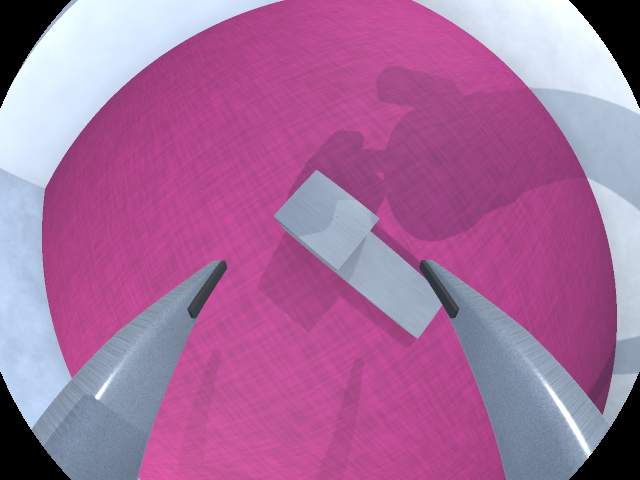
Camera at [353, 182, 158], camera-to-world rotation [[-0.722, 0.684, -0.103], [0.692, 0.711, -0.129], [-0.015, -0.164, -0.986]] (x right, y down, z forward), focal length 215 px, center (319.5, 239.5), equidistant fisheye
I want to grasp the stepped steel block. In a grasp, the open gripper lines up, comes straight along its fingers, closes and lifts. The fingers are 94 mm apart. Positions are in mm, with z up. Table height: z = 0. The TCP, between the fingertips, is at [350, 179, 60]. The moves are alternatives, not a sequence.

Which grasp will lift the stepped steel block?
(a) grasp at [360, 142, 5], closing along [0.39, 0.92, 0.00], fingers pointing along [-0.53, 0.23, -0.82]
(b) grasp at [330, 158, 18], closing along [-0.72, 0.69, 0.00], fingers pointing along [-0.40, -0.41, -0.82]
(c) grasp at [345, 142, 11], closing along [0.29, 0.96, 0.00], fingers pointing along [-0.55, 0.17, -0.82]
(b)

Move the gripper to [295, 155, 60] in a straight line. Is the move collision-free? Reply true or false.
true

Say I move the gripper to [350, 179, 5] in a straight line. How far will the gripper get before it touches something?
About 49 mm

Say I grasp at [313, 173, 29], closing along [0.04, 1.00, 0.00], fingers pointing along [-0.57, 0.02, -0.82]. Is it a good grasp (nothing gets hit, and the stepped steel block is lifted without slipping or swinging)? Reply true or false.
true

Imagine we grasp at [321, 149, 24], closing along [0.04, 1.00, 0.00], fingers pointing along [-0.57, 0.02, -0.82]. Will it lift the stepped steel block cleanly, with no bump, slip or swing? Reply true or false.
true

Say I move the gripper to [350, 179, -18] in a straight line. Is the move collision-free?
No
